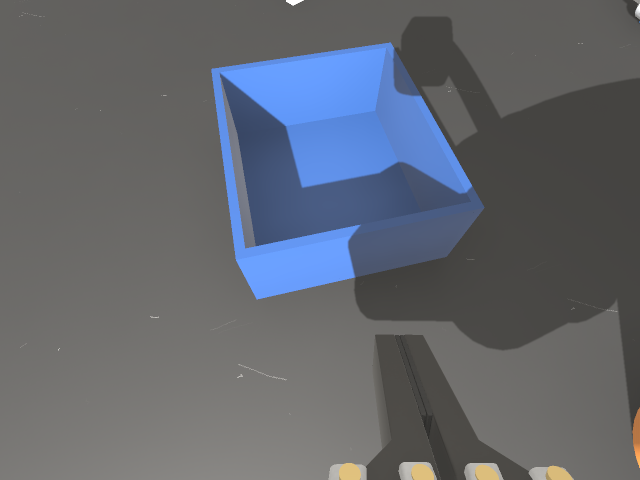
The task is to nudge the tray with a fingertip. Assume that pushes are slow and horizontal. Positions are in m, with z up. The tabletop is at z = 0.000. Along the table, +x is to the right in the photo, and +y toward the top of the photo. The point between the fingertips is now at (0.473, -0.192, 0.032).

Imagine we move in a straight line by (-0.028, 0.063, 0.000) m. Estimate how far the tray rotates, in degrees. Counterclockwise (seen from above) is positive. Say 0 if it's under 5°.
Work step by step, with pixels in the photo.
The push goes from (397, 353) to (320, 209).
In the photo, it goes mostly up.
The center of mass is at (328, 169). Projected to the push's height, it's at (328, 149).
The push's line passes left of the center of mass.
Pushing up, left of the center of mass, turns it clockwise.
Answer: -10
